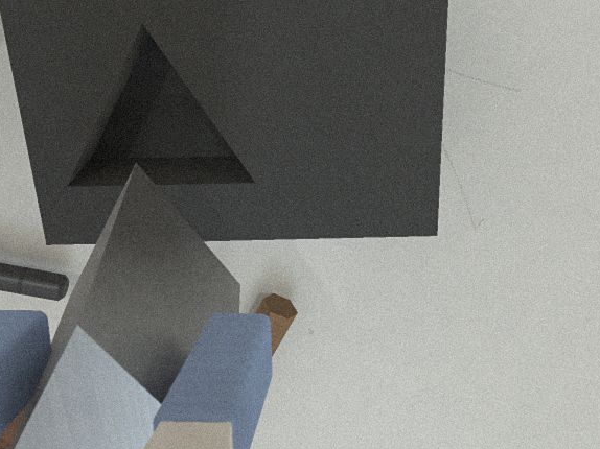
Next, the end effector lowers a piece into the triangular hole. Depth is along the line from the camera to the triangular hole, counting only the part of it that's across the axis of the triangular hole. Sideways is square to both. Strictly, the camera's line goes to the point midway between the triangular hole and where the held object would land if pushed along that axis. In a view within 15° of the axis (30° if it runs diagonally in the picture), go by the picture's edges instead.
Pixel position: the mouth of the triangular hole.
[155, 134]

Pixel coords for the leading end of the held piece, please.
[150, 250]

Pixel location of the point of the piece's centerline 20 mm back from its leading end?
[130, 328]

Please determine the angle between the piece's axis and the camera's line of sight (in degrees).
34

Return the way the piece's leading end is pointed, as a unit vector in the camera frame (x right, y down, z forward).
[-0.14, -0.44, 0.89]

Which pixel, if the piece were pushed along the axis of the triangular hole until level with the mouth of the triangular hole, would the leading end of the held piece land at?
[170, 208]

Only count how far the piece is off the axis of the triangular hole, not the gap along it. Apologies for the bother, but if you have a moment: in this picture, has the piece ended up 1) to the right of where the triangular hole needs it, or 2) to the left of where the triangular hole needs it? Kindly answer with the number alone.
1

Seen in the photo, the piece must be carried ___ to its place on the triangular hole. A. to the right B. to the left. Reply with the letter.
B

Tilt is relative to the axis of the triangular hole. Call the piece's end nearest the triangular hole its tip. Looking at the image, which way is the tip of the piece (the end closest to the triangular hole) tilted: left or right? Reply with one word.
left

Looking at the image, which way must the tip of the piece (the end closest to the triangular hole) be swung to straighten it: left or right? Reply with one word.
right

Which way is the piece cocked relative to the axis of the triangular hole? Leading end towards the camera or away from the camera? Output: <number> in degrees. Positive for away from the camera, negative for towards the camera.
-1

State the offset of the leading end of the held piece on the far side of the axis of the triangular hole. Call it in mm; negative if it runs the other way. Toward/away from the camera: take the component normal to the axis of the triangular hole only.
12

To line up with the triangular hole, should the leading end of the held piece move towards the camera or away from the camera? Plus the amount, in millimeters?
12 mm towards
